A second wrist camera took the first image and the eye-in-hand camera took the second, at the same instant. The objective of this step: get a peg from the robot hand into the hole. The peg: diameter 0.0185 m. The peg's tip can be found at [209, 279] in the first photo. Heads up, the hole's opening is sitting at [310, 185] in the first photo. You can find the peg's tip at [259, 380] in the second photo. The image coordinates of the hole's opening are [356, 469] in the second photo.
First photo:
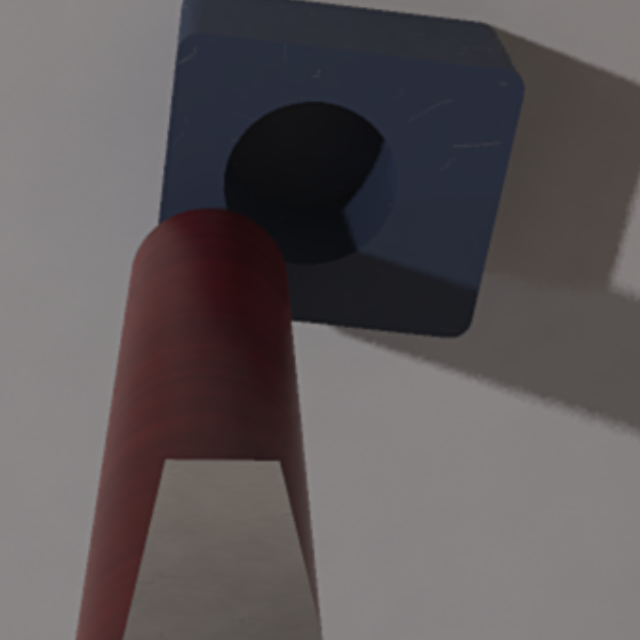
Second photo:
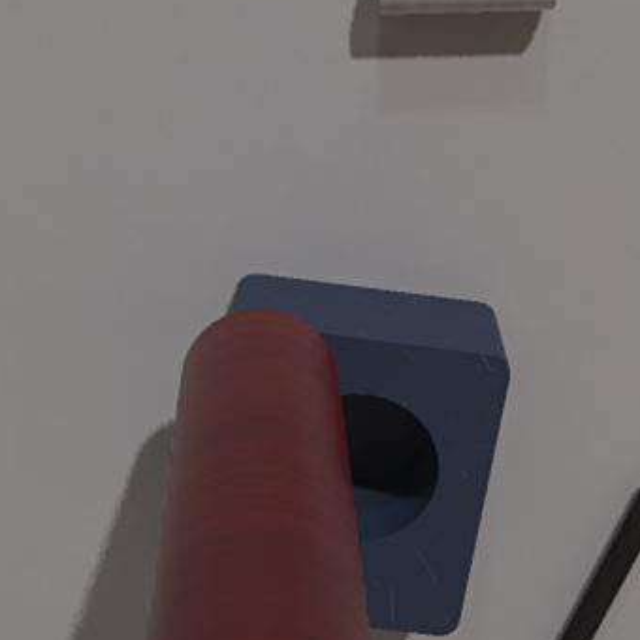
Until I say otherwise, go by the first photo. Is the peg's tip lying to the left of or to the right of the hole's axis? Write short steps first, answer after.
Leading end at [209, 279], hole at [310, 185]
Gap along the axis ≈ 0.6 mm
Pushed straight in, it lands at [209, 277]
Its miss has a component of 105.6 px left
Scale that way ≈ 8.59 px/mm
Offset = 105.6 / 8.59 = 12.3 mm
Answer: Left

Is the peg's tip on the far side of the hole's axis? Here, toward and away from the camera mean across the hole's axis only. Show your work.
The first photo: leading end at [209, 279], hole at [310, 185]
The second photo: leading end at [259, 380], hole at [356, 469]
Let g be the gap along the axis, d the offset away from the first photo's camera, and s the offset to the right in the first photo
s ≈ -12.3 mm
In the first photo it looks 9.3 mm out along the axis: 0.38 g + 0.92 d + 0.09 s = 9.3
In the second photo it looks -10.6 mm out along the axis: 0.43 g + 0.02 d + 0.9 s = -10.6
Solving: g = 0.6 mm, d = 11.1 mm
Answer: Yes
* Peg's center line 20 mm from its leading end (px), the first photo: [207, 352]
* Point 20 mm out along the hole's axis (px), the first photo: [320, 258]
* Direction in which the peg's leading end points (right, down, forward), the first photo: [0.00, -0.45, 0.89]
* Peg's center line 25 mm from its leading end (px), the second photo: [259, 472]
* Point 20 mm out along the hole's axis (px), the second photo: [357, 548]
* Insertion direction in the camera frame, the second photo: [0.05, -0.45, 0.89]
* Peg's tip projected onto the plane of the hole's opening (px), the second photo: [259, 378]

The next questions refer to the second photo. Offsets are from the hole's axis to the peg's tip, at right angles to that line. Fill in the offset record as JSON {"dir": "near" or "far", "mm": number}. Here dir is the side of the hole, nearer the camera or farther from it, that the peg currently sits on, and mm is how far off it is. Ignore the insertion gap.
{"dir": "near", "mm": 11.1}
